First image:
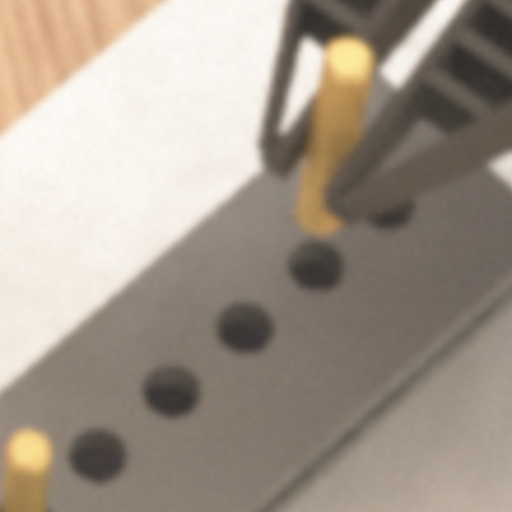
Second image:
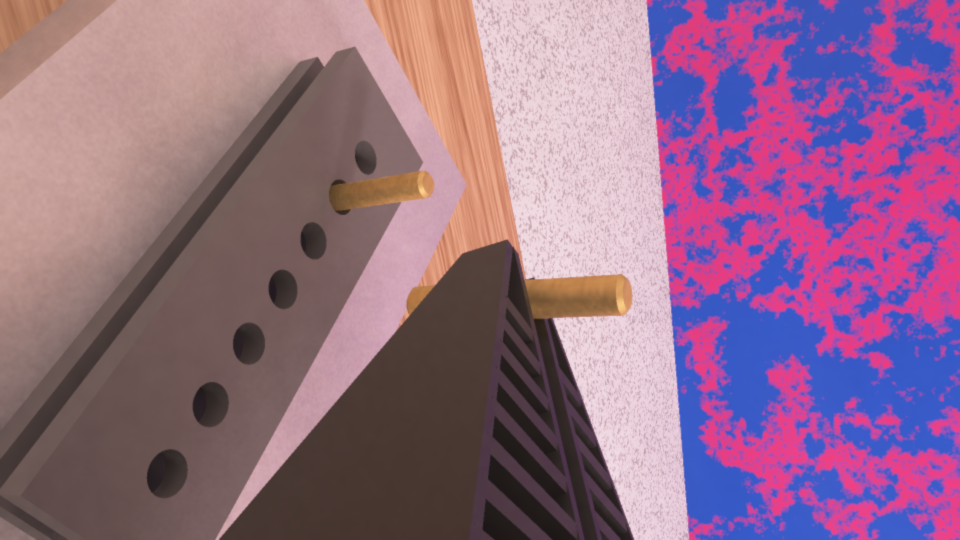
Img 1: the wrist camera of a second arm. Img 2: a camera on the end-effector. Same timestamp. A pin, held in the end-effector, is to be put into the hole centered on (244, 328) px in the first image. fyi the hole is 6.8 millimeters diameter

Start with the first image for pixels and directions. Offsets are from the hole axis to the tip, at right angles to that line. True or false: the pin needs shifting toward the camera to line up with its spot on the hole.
False
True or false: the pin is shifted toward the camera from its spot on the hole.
True
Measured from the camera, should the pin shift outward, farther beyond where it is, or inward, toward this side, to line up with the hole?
Outward
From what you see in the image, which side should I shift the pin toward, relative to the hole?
The left
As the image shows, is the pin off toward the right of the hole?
Yes
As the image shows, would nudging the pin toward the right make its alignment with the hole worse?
Yes
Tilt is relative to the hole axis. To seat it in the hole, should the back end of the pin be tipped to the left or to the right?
right
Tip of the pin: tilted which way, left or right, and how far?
2° to the right
